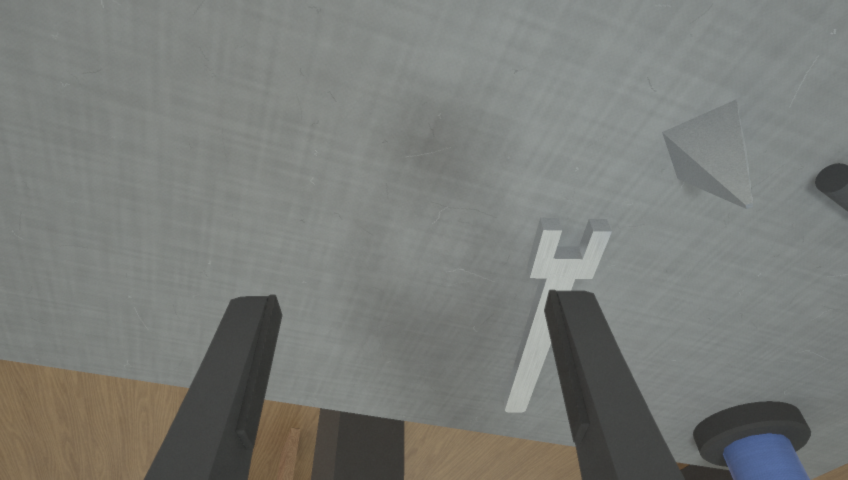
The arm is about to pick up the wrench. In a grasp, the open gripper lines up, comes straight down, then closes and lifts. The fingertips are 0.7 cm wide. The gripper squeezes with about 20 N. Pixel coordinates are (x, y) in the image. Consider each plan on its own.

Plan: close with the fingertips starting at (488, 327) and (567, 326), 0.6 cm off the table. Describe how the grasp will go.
It's held firmly, and lifts cleanly.

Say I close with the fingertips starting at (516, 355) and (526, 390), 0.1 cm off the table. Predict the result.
A finger hits the wrench on the way in.

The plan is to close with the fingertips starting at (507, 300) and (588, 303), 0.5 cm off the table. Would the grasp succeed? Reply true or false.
true

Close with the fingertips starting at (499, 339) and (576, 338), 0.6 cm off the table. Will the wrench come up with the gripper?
Yes.

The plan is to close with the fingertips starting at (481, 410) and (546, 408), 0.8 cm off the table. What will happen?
It slips out of the fingers as they lift.

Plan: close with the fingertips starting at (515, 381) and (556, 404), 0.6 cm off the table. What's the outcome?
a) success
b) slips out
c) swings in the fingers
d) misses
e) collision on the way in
e

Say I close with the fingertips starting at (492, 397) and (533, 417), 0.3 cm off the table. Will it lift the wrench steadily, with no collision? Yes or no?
No

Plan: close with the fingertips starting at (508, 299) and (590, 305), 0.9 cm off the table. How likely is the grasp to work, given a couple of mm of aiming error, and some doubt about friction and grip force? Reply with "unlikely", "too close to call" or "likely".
too close to call

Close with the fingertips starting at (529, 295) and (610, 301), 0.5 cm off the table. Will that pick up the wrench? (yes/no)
yes

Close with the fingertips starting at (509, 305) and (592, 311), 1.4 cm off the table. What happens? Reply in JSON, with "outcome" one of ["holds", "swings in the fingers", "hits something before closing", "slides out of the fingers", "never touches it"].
{"outcome": "never touches it"}
